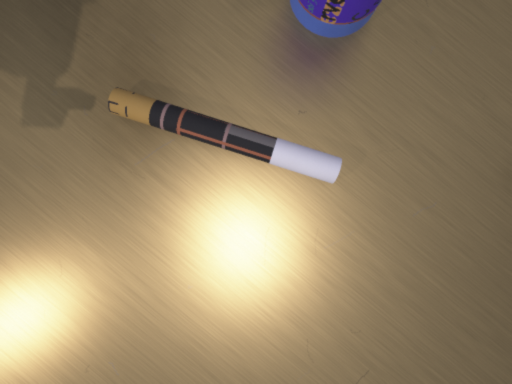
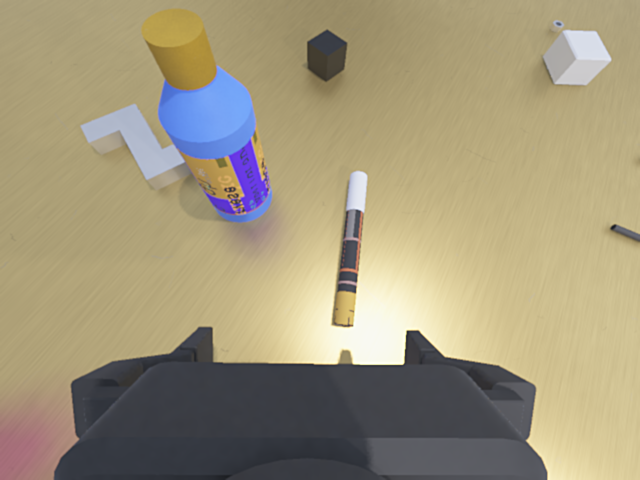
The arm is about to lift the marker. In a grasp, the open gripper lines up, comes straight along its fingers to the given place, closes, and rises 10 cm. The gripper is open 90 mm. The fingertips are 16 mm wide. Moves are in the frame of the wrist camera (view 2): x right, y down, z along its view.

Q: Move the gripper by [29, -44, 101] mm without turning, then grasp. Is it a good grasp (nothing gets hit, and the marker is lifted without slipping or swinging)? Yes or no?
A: No

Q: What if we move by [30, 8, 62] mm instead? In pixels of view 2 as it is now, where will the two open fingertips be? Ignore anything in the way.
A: [290, 323] and [420, 325]

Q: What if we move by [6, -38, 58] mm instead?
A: [253, 256] and [387, 259]

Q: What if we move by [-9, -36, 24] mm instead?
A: [213, 264] and [375, 267]

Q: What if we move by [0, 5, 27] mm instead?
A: [231, 336] and [390, 338]

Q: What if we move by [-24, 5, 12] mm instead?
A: [175, 346] and [351, 348]

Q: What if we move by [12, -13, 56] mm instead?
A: [262, 293] and [397, 296]

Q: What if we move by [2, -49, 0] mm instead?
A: [216, 240] and [407, 245]
